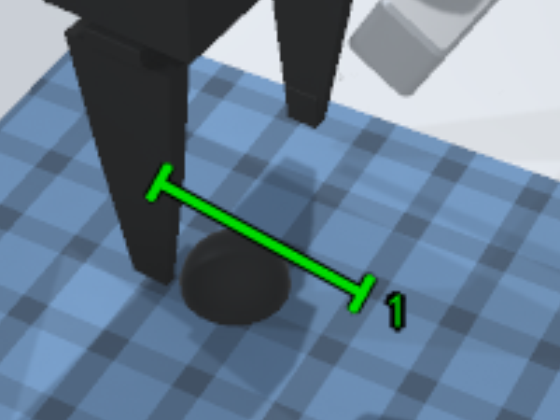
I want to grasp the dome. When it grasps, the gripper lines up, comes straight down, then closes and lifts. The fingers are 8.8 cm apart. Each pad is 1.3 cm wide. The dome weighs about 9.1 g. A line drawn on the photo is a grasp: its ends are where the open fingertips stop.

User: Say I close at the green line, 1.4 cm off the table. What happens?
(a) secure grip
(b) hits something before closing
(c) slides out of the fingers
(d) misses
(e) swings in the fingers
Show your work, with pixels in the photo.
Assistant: Open fingertips: [159, 182] and [361, 293]
Way in: clear.
The fingers overlap it by 0.4 cm from their tips.
They meet a corner or a slope.
That's too steep for friction to hold.
Answer: c
